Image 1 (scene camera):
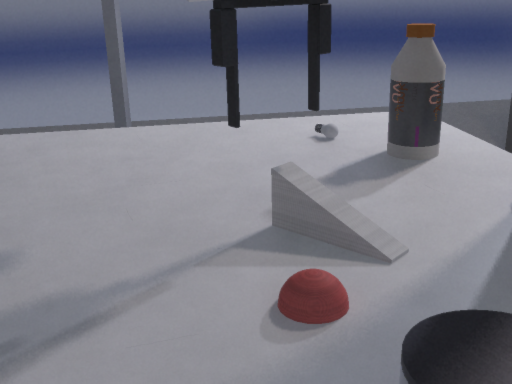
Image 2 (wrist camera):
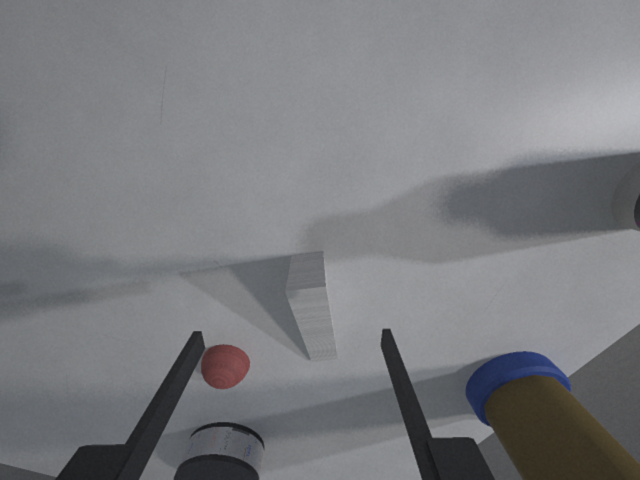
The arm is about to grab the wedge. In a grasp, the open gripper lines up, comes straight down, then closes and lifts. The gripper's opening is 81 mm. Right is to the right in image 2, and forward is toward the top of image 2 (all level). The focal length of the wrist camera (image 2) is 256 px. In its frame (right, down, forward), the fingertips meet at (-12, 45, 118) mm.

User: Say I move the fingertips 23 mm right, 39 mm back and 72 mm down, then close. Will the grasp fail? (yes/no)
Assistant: no
